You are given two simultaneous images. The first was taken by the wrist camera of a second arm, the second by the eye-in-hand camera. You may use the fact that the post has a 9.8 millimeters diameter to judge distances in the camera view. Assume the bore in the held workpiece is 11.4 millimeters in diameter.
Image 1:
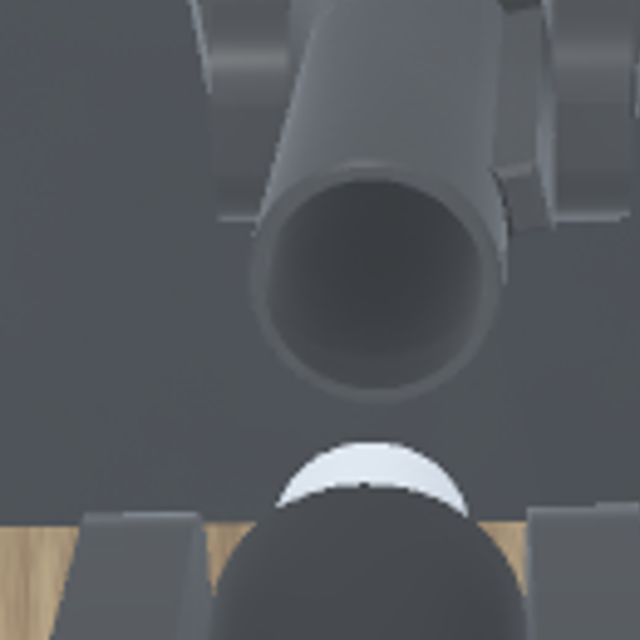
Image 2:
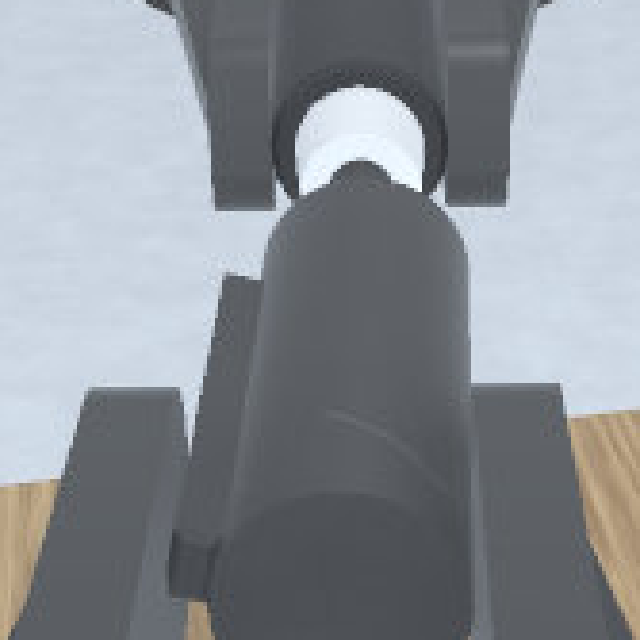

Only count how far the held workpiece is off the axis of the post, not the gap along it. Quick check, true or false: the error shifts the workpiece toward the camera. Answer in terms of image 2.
True
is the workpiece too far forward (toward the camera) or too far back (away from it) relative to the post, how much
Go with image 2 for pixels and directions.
too far forward, 3 mm
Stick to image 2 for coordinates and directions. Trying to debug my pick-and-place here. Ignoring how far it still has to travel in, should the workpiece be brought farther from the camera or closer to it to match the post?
Farther
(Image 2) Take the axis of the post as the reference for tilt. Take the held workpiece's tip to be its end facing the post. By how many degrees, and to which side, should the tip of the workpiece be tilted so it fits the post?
2° to the left
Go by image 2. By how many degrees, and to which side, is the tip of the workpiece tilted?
2° to the right
